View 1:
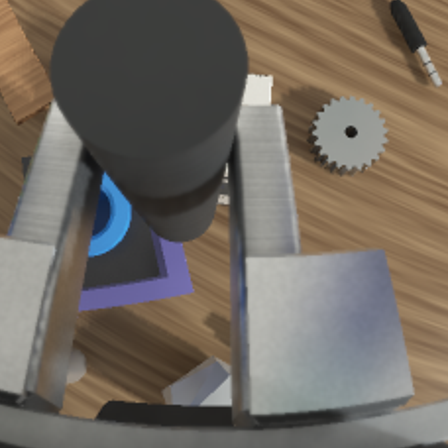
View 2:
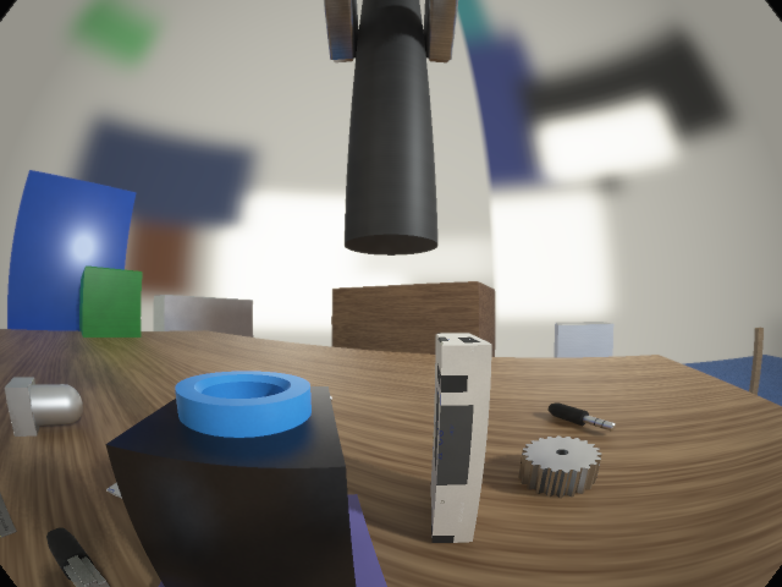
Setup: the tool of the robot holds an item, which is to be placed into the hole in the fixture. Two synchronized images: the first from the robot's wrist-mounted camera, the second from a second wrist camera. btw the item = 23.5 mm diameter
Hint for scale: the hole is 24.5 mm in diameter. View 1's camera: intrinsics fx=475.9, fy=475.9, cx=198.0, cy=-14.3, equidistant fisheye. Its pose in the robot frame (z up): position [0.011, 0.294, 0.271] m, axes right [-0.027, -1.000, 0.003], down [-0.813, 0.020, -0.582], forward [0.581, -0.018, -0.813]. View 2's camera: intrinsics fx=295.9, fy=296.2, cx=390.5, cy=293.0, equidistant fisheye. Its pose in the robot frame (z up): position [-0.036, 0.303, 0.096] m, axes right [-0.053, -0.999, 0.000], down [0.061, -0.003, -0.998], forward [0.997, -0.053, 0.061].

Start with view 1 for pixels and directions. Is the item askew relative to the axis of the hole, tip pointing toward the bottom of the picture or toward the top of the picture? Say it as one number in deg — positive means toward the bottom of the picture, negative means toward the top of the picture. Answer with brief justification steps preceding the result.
Tip at (179, 208)
50 mm back along its center line: (171, 175)
If it were straight, that would be at (171, 175)
The difference has a component of 0.0 px toward the bottom of the picture
At about 4.13 px/mm, that's 0.0 / 4.13 = 0.0 mm
Its back end leans asin(0.0 / 50) = 0° that way
=> 0

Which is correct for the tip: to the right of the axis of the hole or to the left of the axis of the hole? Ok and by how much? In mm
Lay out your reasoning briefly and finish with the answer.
Tip at (179, 208), hole at (81, 209)
Gap along the axis ≈ 37.3 mm
Pushed straight in, it lands at (182, 221)
Its miss has a component of 102.1 px right
Scale that way ≈ 2.45 px/mm
Offset = 102.1 / 2.45 = 41.7 mm
=> 41.7 mm right

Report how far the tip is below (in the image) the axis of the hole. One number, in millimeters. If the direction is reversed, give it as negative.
3.5
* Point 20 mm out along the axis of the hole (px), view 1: (69, 200)
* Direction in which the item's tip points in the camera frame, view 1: [0.00, 0.58, 0.81]
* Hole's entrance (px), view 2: (242, 384)
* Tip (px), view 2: (390, 246)
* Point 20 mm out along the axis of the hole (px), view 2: (240, 313)
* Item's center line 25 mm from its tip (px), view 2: (390, 158)
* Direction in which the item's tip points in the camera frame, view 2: [0.00, 1.00, -0.06]
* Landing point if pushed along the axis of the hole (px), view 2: (390, 395)
